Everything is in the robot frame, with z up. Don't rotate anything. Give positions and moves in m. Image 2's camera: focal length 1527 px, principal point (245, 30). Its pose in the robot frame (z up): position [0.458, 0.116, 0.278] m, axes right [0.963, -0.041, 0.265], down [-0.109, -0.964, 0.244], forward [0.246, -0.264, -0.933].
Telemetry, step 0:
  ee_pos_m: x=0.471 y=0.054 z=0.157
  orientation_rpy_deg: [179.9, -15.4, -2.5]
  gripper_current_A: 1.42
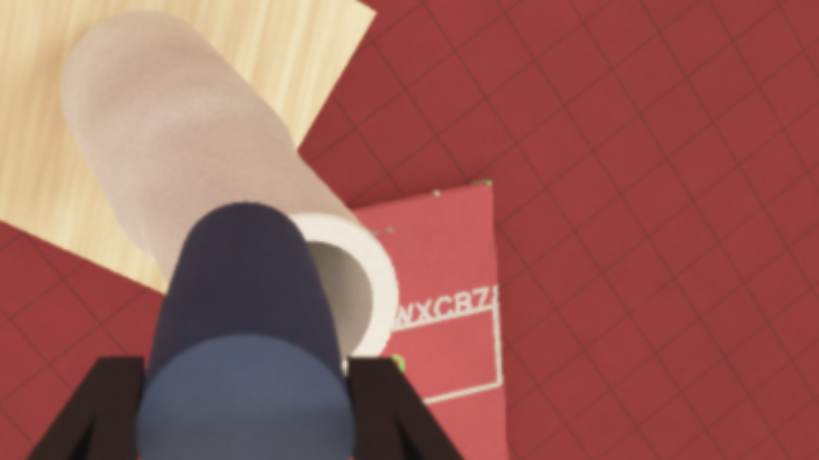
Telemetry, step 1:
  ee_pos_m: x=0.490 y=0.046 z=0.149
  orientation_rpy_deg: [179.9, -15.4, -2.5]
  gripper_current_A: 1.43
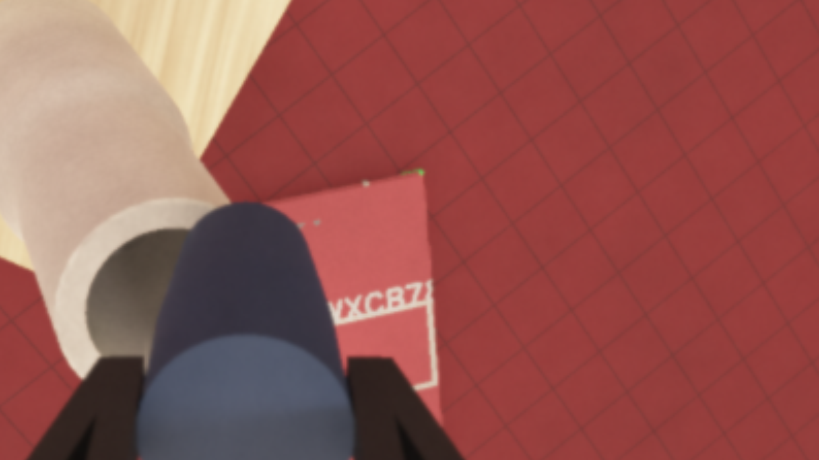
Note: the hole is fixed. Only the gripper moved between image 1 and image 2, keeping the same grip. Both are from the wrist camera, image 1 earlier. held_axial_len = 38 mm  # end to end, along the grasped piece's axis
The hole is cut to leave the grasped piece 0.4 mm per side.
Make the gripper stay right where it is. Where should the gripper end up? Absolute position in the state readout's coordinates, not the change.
x=0.490 y=0.046 z=0.149

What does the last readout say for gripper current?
1.43 A

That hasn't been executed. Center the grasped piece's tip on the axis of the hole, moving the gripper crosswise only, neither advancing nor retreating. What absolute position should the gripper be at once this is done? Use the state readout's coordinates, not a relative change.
x=0.482 y=0.040 z=0.149

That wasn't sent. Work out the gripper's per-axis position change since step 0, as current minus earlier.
x=0.019 y=-0.008 z=-0.008
